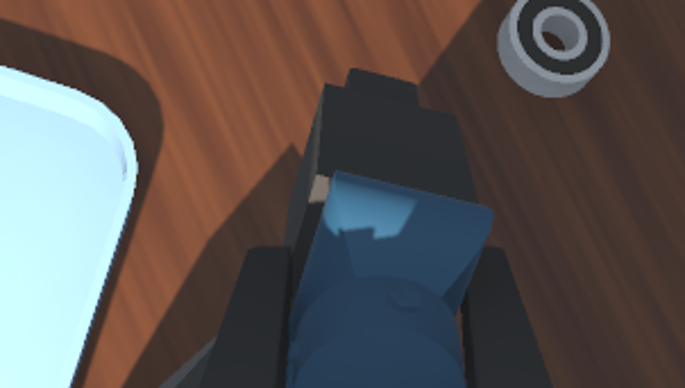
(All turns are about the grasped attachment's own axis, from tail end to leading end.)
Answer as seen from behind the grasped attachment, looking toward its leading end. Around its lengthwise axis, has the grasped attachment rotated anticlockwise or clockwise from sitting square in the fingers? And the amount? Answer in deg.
16 degrees clockwise
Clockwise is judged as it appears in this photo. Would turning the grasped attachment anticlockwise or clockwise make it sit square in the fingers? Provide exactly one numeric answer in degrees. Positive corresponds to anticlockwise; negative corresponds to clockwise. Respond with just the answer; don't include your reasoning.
+16
